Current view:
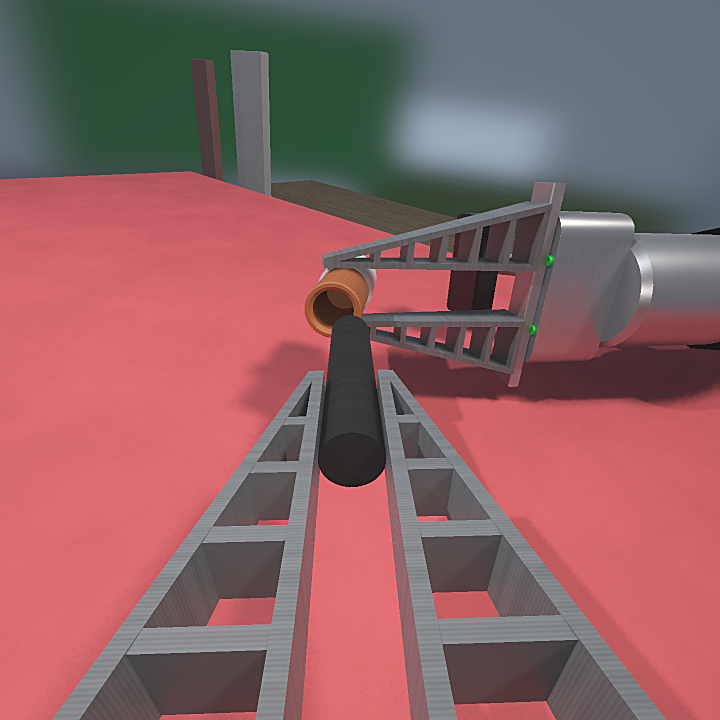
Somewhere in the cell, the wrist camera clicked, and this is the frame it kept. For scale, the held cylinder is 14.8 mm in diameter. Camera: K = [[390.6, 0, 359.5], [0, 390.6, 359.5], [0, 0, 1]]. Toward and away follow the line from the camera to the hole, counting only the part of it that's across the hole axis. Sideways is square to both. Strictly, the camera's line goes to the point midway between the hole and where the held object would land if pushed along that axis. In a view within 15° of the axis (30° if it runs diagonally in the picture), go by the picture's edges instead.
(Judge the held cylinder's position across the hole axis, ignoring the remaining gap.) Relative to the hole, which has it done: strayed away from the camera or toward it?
away

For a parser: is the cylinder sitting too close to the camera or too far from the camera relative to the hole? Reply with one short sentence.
It is too far from the camera.

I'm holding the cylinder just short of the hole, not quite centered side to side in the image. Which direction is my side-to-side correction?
Leftward.

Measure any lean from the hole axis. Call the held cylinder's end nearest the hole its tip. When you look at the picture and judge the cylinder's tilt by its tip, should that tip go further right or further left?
The tip should go further right.

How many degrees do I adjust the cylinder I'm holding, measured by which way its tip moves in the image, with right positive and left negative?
7°
